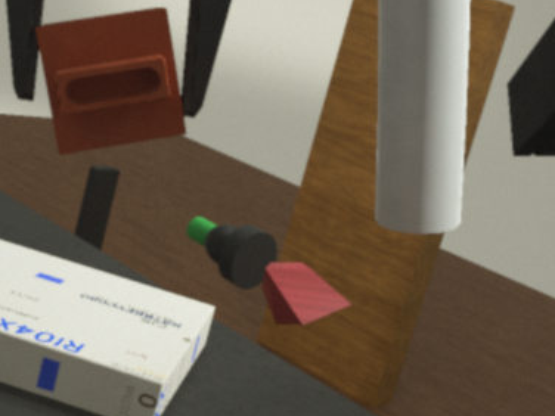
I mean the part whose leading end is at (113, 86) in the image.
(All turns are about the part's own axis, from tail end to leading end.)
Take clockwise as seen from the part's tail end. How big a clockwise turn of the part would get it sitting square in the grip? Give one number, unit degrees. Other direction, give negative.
-15
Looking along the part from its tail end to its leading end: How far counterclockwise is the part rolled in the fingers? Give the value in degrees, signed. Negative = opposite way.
-15
